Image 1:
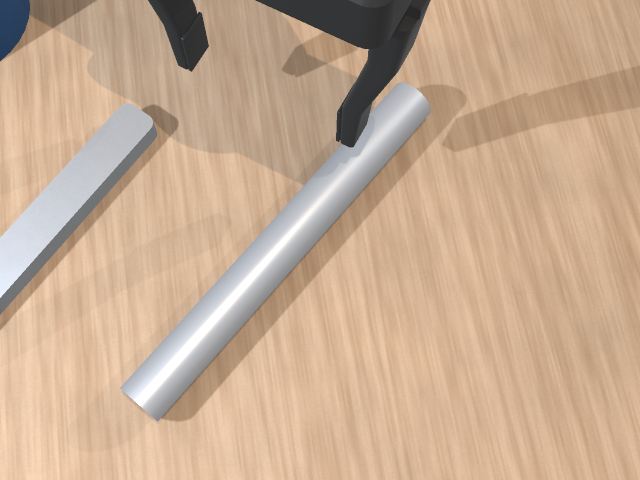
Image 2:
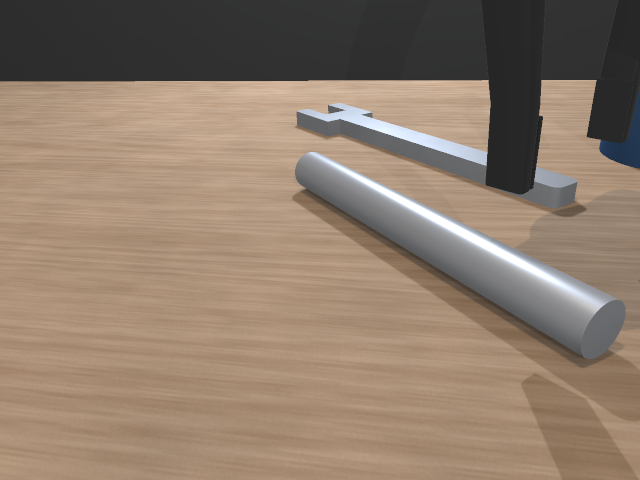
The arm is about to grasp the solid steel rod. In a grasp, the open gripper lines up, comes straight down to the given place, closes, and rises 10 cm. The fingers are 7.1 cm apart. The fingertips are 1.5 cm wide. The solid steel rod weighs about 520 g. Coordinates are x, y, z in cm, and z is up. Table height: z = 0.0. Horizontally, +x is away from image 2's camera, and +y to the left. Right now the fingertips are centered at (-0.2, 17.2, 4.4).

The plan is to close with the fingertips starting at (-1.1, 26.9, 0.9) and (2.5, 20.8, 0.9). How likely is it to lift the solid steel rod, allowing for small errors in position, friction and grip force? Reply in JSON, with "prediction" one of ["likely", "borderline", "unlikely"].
{"prediction": "likely"}
